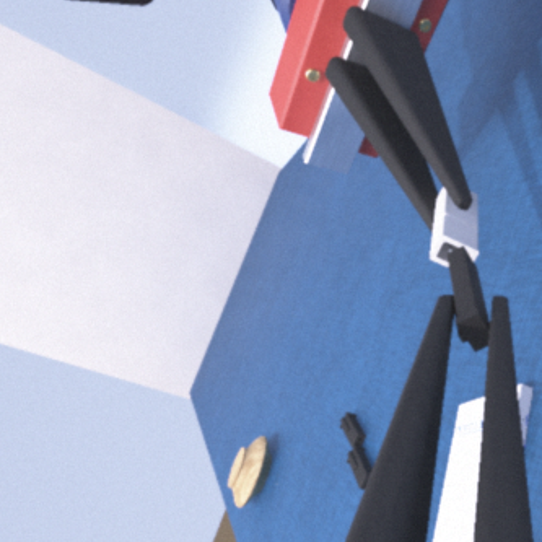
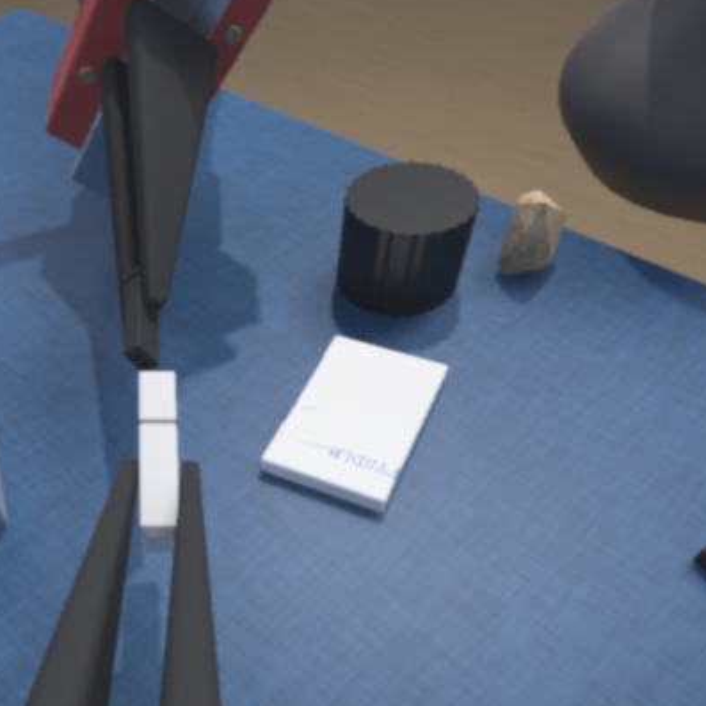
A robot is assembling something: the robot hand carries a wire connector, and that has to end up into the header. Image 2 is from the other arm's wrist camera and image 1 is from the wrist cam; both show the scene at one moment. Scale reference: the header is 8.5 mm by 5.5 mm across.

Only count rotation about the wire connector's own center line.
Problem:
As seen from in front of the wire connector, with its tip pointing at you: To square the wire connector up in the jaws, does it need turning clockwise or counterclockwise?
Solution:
counterclockwise
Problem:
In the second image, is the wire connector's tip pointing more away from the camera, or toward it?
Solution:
toward
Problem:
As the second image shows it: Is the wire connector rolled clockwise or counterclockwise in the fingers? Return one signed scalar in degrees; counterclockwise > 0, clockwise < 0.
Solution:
-25
